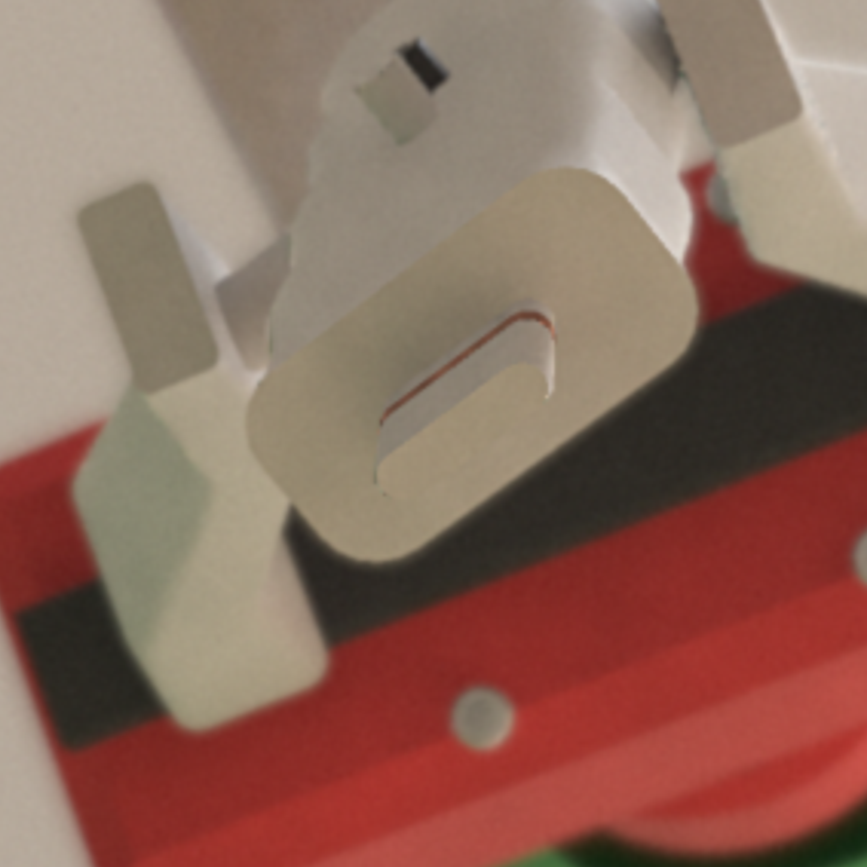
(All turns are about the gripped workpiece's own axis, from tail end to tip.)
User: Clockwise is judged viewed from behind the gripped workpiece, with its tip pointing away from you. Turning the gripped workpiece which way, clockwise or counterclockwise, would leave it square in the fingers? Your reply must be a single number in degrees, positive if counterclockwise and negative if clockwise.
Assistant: 16.0

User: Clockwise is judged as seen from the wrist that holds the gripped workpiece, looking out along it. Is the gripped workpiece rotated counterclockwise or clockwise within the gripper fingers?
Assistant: clockwise

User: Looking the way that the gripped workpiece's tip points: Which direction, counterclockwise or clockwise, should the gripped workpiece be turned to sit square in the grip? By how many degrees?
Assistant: counterclockwise, 16.0°
